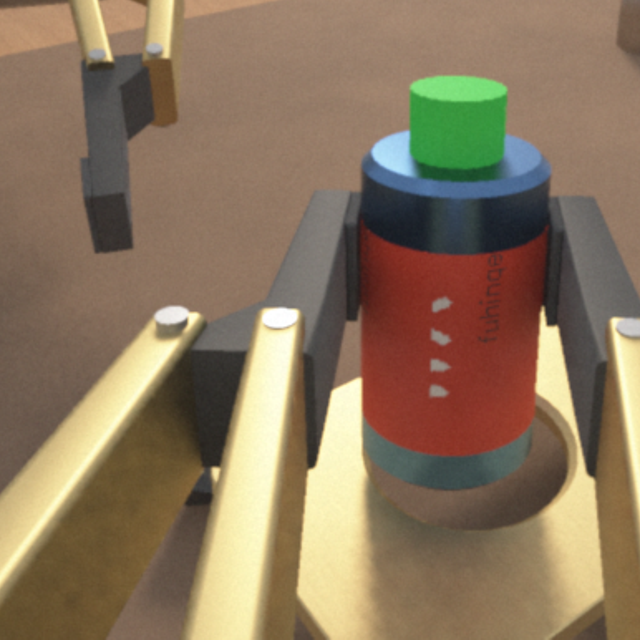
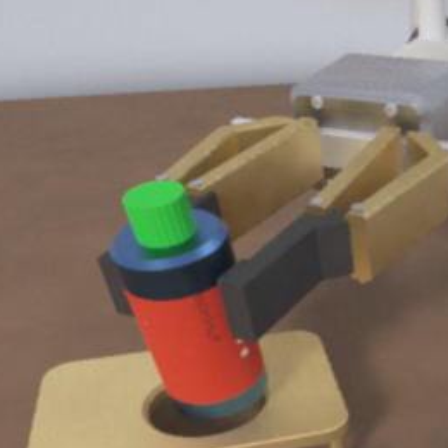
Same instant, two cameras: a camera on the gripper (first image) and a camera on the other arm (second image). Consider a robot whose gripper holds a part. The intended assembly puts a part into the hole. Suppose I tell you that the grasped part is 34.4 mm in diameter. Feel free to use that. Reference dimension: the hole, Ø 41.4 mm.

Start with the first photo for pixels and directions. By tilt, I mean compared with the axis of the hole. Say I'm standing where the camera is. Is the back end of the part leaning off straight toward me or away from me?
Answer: Away

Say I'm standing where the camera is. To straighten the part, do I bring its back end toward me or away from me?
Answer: Toward

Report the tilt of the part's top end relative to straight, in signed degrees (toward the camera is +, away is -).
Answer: -8°

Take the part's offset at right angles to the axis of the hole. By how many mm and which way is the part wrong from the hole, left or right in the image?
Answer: 5 mm left

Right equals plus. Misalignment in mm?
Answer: -5 mm

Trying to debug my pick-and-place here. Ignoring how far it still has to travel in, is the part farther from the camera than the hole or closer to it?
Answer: Closer

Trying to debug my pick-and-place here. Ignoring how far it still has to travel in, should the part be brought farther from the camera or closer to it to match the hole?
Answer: Farther
